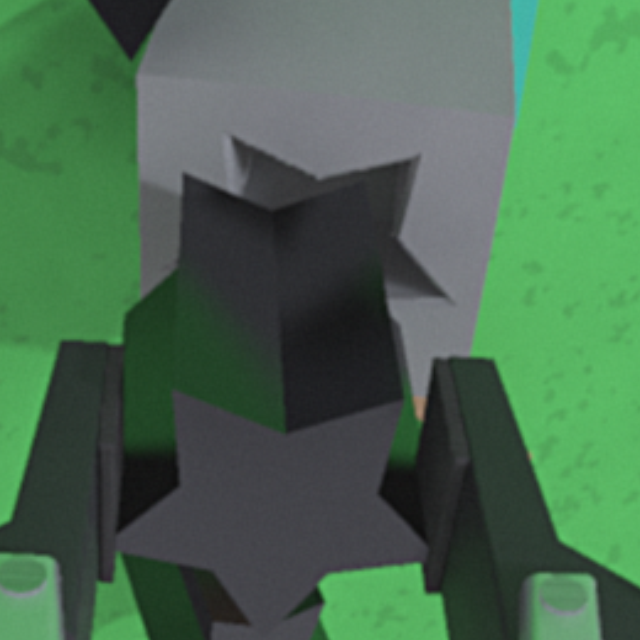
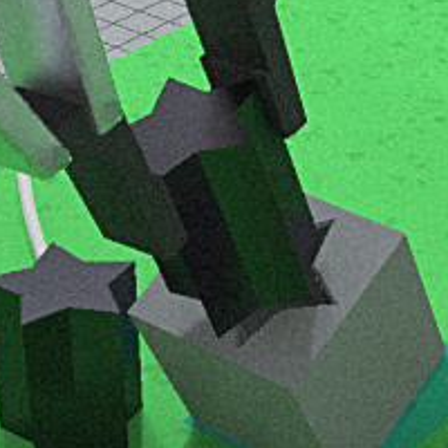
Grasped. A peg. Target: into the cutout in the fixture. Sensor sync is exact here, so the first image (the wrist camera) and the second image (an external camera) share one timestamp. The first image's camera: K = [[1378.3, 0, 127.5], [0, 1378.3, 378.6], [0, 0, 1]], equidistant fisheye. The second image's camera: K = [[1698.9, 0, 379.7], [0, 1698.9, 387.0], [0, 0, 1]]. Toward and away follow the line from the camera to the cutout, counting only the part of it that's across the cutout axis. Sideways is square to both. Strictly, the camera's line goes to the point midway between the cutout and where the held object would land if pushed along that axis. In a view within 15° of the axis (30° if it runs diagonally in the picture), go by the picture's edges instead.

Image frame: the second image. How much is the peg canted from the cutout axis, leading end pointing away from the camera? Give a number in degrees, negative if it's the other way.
-11
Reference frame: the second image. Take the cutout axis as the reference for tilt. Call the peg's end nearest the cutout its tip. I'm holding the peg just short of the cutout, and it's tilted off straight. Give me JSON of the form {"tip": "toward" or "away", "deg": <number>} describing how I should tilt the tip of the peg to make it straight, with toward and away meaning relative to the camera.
{"tip": "away", "deg": 11}
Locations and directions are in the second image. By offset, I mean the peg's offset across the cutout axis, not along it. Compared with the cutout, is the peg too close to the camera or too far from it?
Too close
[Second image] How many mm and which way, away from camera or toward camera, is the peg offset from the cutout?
4.4 mm toward the camera.
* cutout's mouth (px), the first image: (312, 249)
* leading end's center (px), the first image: (266, 281)
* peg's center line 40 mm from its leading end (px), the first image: (275, 475)
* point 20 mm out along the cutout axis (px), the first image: (295, 347)
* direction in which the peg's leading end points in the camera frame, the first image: [0.06, -0.60, 0.80]
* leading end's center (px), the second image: (249, 278)
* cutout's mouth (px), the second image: (265, 273)
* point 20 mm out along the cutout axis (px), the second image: (240, 222)
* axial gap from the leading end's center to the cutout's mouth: 6.1 mm
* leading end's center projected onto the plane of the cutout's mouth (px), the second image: (257, 293)
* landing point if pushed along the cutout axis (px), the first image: (271, 253)
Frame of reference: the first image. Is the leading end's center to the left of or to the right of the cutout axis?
left
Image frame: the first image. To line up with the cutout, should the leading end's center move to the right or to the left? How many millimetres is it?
right, 5.4 mm
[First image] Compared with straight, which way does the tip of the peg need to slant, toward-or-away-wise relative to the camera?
Toward the camera
